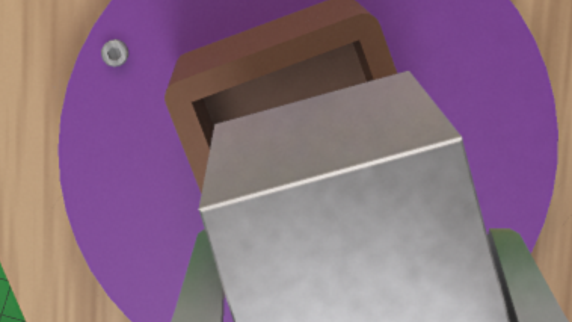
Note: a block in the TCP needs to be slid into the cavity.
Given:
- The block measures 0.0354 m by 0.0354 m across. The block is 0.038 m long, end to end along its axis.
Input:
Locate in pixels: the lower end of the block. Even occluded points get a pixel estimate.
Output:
x=337, y=189
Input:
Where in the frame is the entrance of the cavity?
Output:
x=305, y=152
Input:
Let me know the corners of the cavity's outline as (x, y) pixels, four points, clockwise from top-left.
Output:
x=191, y=102, x=359, y=39, x=417, y=201, x=253, y=261
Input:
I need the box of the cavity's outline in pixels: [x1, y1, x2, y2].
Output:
[191, 39, 417, 261]
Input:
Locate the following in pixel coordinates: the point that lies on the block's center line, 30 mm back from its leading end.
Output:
x=357, y=268
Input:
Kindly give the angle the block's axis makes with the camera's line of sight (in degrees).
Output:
22°
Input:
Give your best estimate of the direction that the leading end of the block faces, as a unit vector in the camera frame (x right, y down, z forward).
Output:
[0.00, -0.13, 0.99]
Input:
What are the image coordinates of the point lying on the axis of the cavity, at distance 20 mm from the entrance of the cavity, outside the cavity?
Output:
x=315, y=186
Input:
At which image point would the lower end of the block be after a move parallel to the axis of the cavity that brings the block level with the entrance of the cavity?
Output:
x=323, y=150
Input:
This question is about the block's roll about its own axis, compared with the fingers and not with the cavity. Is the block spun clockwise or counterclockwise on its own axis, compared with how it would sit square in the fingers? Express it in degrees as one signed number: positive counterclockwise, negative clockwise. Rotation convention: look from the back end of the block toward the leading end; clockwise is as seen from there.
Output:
16
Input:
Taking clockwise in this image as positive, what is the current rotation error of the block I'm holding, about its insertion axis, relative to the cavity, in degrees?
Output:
+4°
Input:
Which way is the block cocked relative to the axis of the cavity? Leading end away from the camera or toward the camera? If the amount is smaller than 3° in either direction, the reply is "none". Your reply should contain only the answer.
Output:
none
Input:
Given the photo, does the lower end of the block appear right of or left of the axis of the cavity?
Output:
Right
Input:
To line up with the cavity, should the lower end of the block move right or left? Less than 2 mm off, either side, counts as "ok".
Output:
Left
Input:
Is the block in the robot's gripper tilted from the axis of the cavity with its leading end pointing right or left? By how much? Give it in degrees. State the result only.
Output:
Right, 2°
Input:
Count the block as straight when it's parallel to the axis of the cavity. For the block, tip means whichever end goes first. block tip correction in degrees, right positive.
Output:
-2
